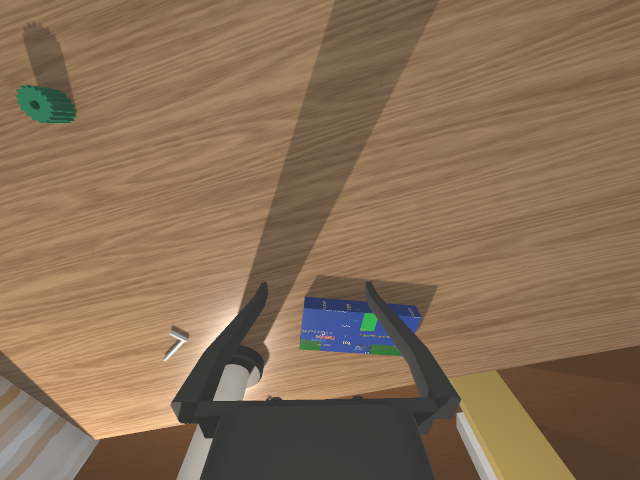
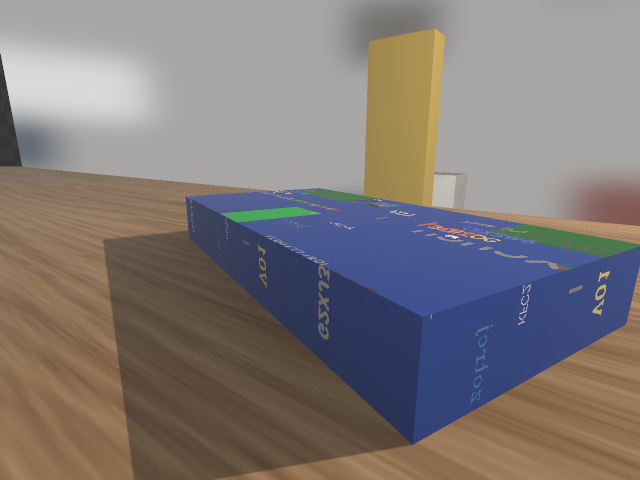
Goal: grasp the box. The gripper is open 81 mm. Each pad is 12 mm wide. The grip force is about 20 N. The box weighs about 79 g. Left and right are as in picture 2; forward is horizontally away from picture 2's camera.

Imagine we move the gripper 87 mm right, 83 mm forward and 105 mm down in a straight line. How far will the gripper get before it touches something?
About 136 mm
